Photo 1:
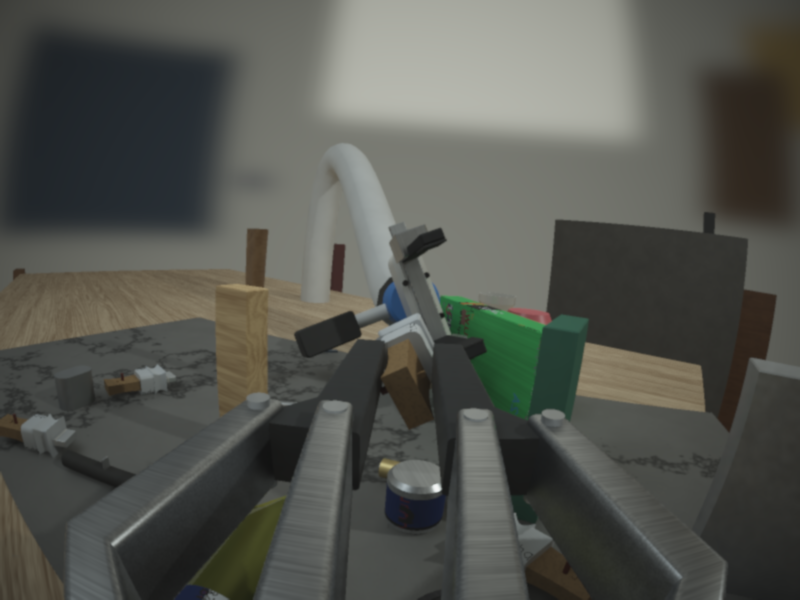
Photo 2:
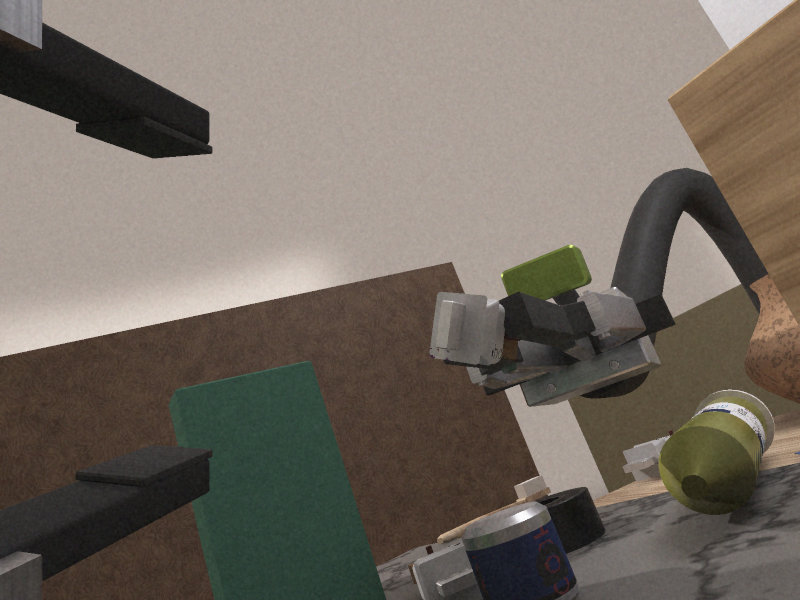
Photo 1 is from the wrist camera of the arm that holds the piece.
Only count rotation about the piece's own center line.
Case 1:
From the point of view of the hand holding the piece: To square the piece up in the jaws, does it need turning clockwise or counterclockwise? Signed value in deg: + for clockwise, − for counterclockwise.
28.9
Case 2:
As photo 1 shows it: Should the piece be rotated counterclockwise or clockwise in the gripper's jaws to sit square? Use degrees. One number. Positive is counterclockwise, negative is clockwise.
-28.9
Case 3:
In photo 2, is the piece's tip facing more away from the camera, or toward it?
Toward
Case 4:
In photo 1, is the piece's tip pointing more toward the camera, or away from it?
Away
